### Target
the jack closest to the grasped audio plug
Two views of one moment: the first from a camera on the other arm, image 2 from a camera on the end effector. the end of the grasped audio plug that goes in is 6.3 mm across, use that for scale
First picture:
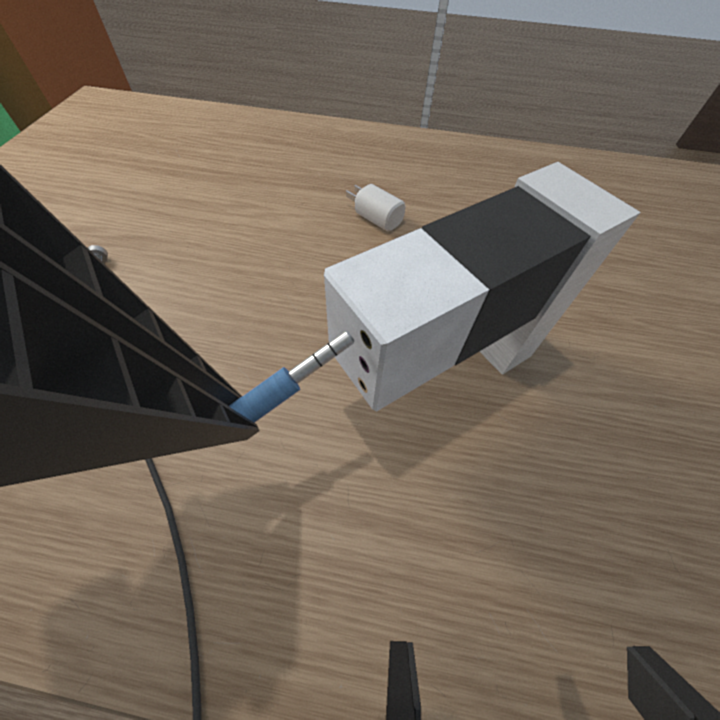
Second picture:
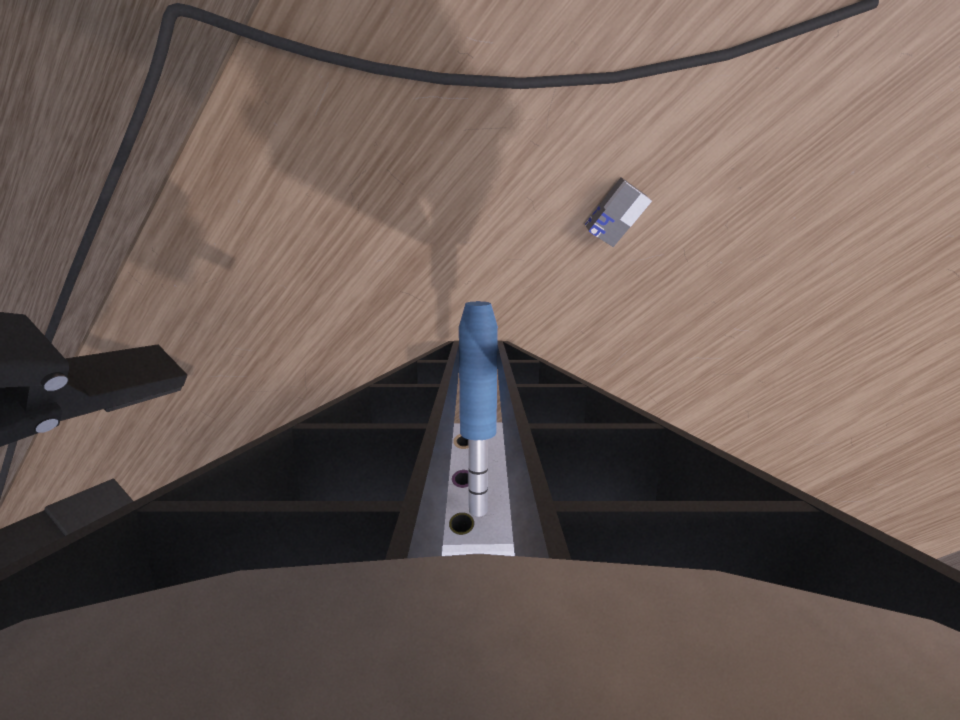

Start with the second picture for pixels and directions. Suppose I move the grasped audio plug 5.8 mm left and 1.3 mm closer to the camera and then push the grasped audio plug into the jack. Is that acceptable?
Not yet. Swing the grasped audio plug's tail end 2° left and 19° closer to the camera, pivoting on its tip. Then make that move, and guide it straight in.
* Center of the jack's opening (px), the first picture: (366,339)
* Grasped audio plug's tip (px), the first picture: (351,335)
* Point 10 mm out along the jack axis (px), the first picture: (344,350)
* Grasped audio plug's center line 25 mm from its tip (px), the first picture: (301,371)
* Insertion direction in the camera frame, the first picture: [0.84, -0.44, 0.32]
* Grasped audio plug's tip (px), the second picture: (478,513)
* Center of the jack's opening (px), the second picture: (461,523)
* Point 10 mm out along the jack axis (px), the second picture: (460,505)
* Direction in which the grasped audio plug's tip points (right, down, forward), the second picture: [0.00, 0.96, 0.29]
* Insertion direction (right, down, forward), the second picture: [0.02, 0.81, 0.59]
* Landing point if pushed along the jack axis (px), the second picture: (478,519)
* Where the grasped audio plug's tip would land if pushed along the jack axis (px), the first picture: (358,332)

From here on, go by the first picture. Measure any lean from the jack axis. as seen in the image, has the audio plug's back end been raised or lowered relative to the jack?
it's been lowered.

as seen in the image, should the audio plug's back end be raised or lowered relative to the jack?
it should be raised.
